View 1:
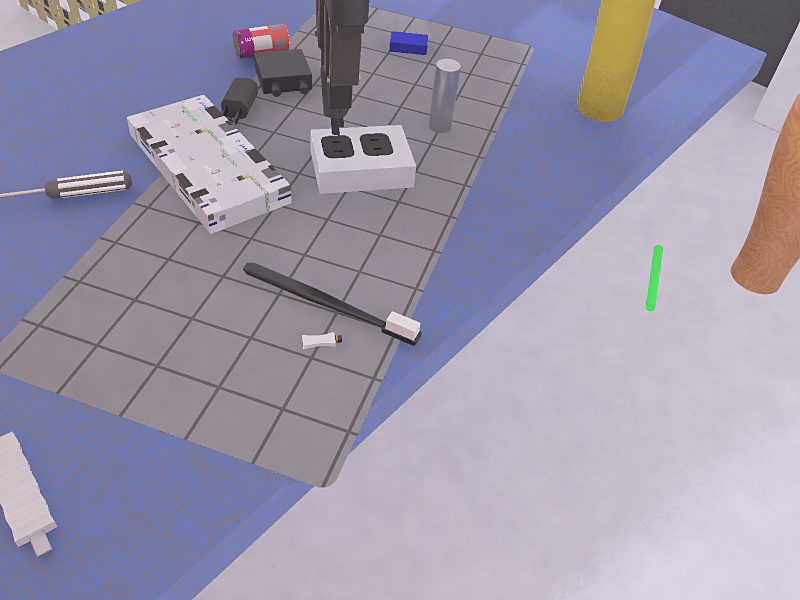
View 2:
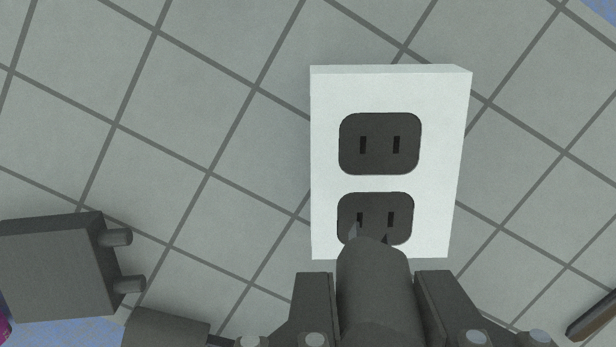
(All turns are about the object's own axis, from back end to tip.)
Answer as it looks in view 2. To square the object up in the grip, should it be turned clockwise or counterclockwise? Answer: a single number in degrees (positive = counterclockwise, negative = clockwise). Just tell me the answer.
24

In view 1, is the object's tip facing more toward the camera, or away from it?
away

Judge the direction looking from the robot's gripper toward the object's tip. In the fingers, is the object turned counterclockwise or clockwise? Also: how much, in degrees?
clockwise, 24°

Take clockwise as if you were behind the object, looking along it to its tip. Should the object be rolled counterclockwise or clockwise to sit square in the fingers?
counterclockwise

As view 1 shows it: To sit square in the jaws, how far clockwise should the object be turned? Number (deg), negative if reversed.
-24

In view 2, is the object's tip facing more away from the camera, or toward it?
away
